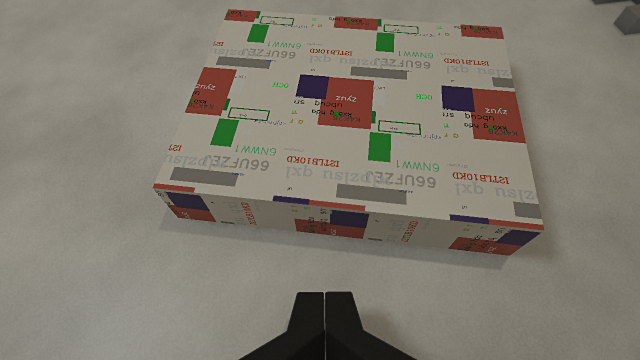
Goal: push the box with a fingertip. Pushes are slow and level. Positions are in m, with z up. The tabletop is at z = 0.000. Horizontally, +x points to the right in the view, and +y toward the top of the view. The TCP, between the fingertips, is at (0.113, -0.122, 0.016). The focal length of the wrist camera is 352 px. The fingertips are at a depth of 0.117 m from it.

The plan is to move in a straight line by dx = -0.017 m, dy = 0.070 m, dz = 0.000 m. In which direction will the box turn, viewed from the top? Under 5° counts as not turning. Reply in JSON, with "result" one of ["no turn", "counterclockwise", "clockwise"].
{"result": "clockwise"}

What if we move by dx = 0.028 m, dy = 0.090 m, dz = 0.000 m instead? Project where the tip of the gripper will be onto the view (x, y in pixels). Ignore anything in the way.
(383, 103)

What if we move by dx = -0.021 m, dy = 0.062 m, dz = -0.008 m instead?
(276, 164)

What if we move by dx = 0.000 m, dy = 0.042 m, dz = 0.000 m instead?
(323, 195)
